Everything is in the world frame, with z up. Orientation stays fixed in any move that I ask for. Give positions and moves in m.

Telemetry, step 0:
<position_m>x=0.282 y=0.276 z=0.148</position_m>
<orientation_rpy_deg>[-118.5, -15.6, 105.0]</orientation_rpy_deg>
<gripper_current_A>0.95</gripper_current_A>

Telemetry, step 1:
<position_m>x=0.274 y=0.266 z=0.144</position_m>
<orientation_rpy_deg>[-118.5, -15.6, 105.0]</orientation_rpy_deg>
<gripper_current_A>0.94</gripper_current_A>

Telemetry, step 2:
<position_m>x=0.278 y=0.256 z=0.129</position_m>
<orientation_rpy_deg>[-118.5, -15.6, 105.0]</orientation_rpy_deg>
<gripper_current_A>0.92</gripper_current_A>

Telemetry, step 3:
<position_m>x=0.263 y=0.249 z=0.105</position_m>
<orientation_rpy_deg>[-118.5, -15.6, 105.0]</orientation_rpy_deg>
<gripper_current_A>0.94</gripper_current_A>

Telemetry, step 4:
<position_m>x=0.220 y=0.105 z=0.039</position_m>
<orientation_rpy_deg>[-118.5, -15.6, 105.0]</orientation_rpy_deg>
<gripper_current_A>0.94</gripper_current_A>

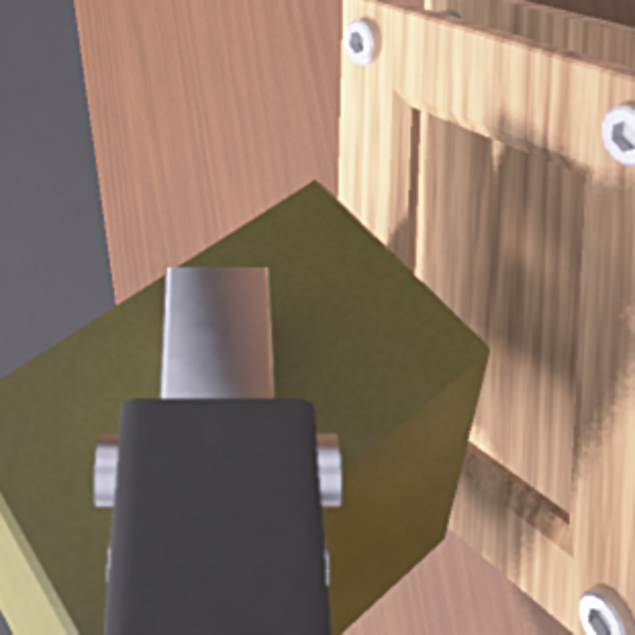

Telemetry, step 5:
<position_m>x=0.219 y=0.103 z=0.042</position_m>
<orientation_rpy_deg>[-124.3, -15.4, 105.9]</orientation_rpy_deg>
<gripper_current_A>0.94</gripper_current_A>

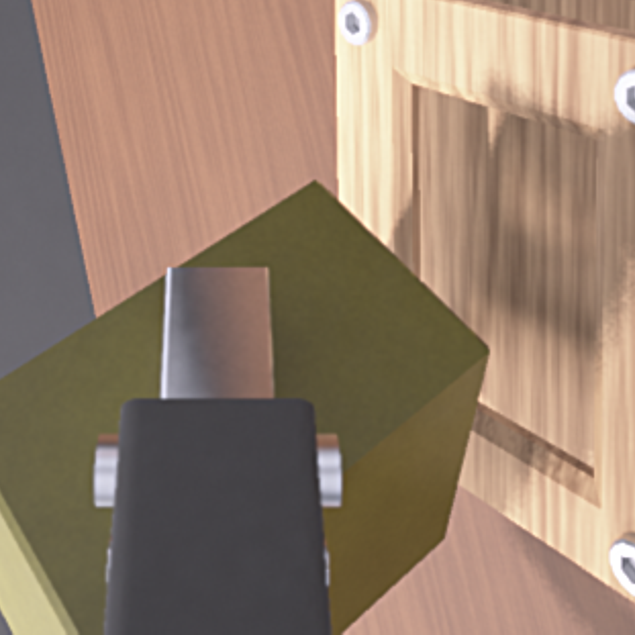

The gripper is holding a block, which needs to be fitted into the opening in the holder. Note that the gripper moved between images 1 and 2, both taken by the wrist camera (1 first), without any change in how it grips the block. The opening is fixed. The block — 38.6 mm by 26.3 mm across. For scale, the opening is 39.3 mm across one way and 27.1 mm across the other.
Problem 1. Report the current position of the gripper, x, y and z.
x=0.219 y=0.103 z=0.042

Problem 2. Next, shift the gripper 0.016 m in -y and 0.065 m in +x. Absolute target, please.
x=0.284 y=0.087 z=0.042
